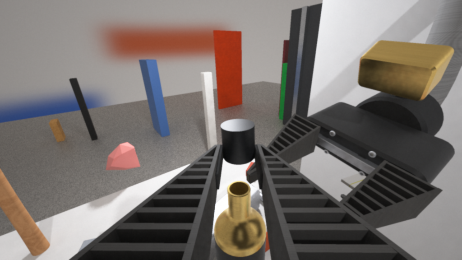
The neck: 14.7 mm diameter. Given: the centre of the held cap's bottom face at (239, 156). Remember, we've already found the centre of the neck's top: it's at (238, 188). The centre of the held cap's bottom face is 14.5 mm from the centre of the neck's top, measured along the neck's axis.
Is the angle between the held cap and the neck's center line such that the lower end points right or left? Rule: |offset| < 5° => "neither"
neither

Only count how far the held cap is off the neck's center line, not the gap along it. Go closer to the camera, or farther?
Closer.

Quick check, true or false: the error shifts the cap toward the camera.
False

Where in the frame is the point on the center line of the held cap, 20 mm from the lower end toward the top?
(237, 128)

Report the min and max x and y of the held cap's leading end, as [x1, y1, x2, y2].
[223, 148, 254, 165]

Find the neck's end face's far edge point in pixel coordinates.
(238, 180)

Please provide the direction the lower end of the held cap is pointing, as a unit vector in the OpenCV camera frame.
[0.05, 0.92, 0.39]

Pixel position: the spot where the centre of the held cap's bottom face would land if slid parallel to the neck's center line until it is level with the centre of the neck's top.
(239, 174)
